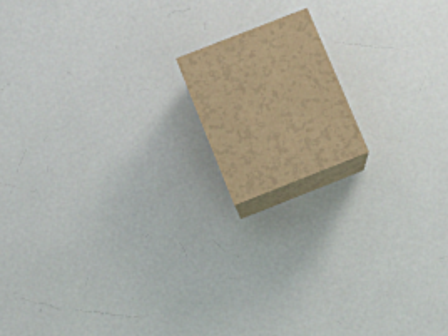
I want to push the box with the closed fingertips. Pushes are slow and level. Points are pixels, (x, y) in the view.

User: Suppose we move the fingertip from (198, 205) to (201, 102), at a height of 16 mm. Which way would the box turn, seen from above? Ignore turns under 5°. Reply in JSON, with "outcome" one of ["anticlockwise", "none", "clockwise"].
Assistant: {"outcome": "clockwise"}
